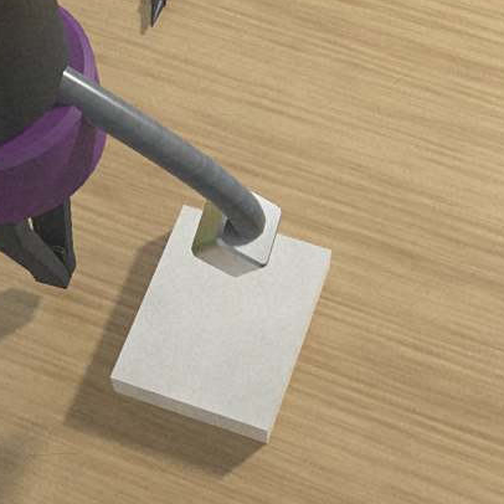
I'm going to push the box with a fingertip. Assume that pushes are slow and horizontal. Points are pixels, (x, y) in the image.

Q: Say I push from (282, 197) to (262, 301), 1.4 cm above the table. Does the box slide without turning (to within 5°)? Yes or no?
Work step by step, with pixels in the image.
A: In the image, it goes mostly down.
The center of mass is at (224, 320).
The push's line passes right of the center of mass.
Pushing down, right of the center of mass, turns it clockwise.
Answer: No
